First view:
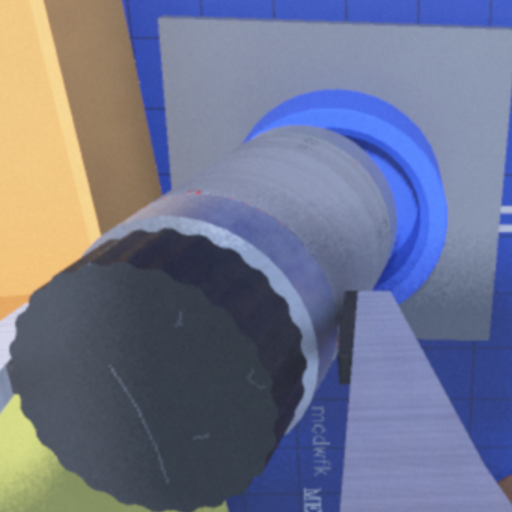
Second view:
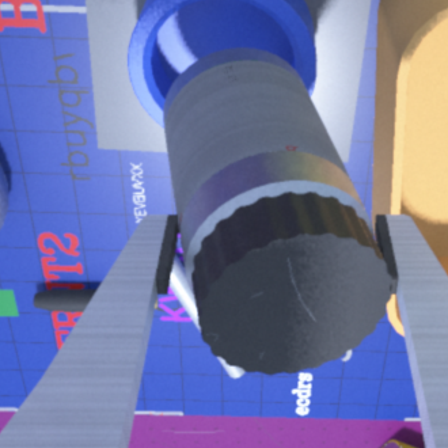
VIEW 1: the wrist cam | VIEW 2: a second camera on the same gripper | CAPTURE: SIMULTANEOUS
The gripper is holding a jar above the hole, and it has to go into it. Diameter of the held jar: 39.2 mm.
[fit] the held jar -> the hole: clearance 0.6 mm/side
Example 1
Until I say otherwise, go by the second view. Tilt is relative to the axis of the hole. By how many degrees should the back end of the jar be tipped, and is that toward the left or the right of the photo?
12°, toward the left.
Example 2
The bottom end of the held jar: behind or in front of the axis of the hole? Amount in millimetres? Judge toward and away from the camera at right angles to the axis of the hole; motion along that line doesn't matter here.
Behind, 5.8 mm
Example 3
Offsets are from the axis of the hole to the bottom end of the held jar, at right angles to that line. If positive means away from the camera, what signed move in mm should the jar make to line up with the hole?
-5.8 mm
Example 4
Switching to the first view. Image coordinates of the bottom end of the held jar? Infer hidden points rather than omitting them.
[309, 213]
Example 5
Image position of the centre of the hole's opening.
[332, 222]
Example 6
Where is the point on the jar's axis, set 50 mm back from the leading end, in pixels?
[211, 318]
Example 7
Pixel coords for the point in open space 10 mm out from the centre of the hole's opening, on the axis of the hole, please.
[329, 239]
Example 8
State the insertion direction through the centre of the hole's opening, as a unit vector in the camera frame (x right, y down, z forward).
[-0.01, -0.39, 0.92]
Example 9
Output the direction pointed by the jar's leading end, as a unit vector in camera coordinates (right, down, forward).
[0.20, -0.36, 0.91]
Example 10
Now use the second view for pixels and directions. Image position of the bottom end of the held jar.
[235, 110]
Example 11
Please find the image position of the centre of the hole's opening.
[222, 70]
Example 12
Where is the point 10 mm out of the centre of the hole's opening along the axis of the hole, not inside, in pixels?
[220, 86]
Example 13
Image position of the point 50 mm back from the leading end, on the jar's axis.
[273, 231]
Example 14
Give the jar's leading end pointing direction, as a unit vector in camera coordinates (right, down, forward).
[-0.21, -0.56, 0.80]
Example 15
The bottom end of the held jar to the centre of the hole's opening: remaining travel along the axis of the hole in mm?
11.1 mm
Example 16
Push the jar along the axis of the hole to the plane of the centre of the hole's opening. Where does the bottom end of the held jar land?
[237, 90]
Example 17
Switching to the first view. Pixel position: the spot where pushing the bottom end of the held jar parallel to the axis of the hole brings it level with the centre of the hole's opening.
[313, 195]
